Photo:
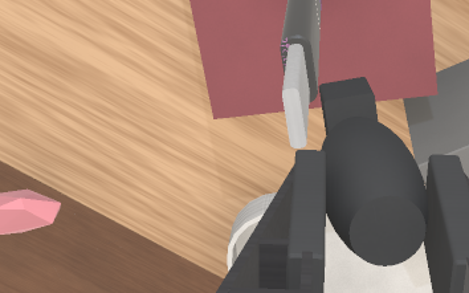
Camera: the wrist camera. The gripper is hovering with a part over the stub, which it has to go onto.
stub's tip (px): (294, 118)
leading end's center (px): (348, 126)
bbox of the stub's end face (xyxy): [282, 88, 306, 148]
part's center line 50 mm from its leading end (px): (385, 226)
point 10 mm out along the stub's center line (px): (292, 137)
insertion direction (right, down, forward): [0.02, -0.38, 0.93]

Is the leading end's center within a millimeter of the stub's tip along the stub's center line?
no
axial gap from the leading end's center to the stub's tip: 5.0 mm
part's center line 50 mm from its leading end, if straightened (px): (354, 251)
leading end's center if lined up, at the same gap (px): (293, 128)
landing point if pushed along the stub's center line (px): (348, 117)

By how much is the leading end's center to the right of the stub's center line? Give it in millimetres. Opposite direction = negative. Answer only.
13.6

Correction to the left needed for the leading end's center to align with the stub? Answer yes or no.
yes

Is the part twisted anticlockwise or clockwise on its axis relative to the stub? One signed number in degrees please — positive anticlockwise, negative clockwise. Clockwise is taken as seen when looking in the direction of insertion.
1

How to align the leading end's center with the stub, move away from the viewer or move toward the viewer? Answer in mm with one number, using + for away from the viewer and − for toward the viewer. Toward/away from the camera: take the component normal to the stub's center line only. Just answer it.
0.9

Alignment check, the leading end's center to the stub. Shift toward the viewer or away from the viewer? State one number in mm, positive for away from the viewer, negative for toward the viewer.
0.9

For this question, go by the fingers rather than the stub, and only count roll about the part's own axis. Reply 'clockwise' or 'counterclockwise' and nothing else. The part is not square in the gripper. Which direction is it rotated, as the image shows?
counterclockwise

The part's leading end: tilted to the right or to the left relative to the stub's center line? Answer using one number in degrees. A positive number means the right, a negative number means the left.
-6

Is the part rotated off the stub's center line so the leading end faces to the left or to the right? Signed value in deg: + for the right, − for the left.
-6

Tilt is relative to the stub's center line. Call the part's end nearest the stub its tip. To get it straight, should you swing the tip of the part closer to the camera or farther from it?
closer

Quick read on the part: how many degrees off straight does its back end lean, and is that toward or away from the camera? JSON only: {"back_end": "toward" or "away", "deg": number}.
{"back_end": "toward", "deg": 6}
